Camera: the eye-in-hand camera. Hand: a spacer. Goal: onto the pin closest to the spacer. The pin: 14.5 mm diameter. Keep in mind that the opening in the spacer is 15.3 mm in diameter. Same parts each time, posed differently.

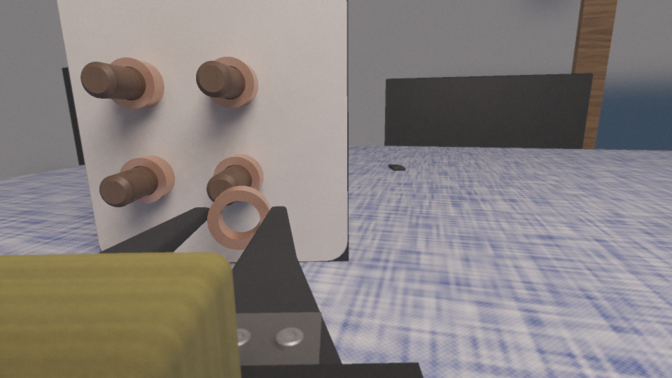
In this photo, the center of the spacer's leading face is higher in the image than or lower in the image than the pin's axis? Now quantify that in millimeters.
7 mm lower

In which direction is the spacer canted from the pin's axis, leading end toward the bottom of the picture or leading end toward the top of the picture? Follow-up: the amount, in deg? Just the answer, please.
2.8° down

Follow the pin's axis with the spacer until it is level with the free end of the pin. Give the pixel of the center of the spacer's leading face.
[248, 206]

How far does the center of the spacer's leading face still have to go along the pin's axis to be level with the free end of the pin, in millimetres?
12 mm

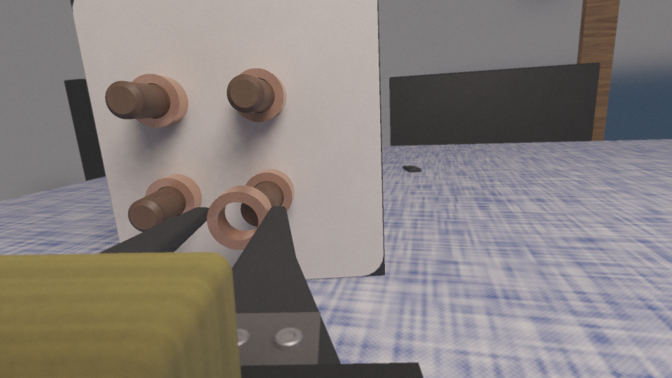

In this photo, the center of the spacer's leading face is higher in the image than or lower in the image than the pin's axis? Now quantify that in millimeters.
0 mm

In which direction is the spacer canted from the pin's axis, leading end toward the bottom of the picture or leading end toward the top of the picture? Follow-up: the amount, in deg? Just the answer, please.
1.2° up

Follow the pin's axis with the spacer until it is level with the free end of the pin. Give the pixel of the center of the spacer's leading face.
[244, 212]

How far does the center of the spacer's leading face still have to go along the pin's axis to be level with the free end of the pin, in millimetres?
1 mm

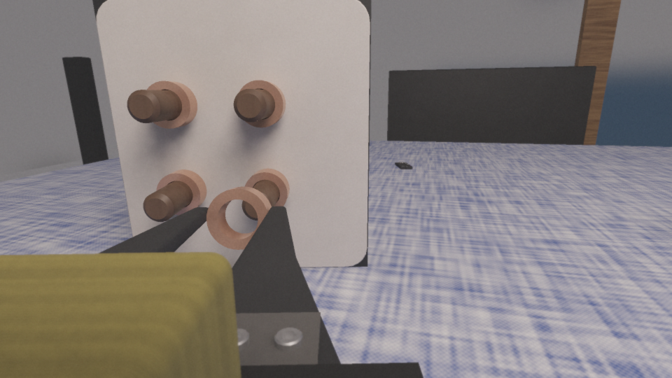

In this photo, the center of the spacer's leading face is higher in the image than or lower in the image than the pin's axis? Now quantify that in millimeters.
4 mm higher

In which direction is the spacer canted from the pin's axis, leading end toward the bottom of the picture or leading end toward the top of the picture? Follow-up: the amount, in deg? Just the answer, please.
9.7° down

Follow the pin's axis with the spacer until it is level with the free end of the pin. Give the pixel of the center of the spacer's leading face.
[255, 199]

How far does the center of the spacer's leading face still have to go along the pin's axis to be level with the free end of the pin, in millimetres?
23 mm

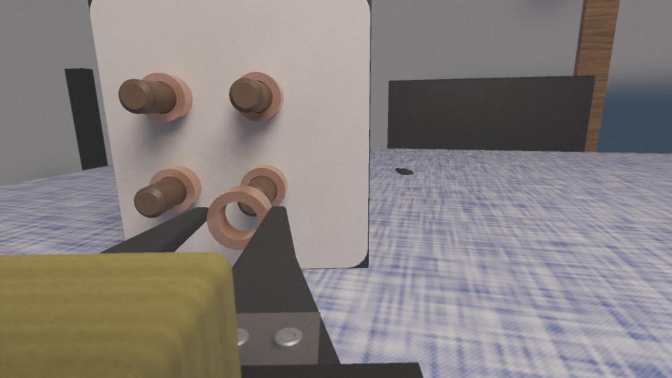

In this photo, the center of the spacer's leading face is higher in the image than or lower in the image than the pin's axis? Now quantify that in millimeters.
0 mm

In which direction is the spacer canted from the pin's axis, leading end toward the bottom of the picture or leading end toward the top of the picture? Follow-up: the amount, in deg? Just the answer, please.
0.1° up

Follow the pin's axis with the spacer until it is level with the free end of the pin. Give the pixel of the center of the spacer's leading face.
[252, 202]

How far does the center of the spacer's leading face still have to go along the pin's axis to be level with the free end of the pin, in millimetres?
16 mm

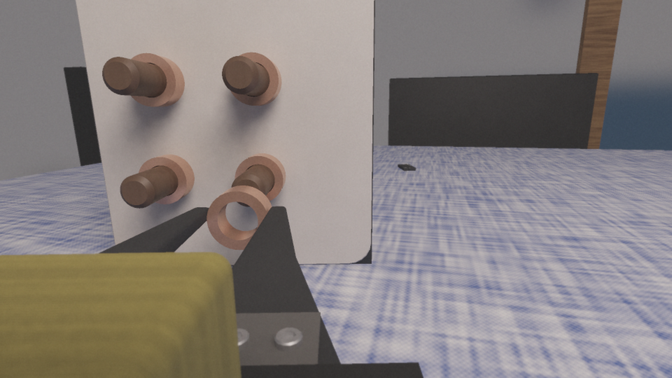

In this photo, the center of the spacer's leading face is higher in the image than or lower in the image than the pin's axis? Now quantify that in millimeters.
8 mm lower

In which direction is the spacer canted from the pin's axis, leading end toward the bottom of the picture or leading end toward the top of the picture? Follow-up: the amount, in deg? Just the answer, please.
0.0°

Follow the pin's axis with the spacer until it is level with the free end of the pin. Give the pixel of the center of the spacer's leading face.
[247, 209]

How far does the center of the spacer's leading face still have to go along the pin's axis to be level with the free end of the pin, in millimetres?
6 mm

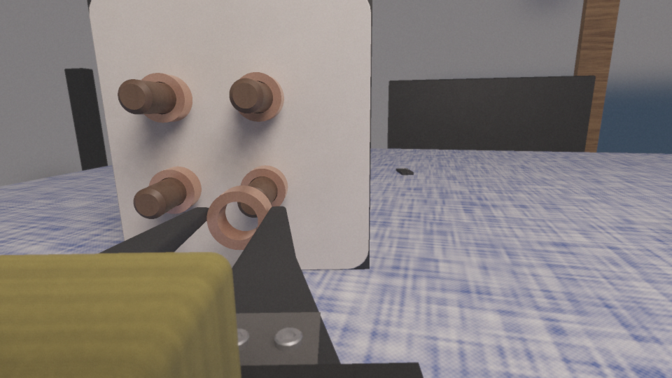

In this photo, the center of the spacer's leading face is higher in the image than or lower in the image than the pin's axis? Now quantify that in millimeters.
0 mm

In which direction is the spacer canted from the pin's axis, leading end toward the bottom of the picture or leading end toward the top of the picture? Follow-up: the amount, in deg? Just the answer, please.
0.0°

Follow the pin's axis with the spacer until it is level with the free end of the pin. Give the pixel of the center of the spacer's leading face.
[252, 203]

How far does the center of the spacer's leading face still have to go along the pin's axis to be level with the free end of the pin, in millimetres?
15 mm

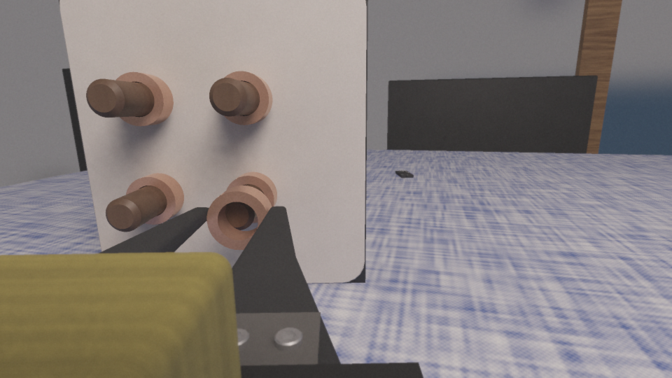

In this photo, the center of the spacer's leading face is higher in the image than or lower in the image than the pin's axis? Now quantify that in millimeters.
1 mm higher

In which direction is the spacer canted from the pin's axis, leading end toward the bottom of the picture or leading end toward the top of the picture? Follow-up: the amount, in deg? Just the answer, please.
0.0°

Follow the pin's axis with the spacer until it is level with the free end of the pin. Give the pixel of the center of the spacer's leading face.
[244, 213]

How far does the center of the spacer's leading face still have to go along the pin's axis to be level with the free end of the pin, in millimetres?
0 mm
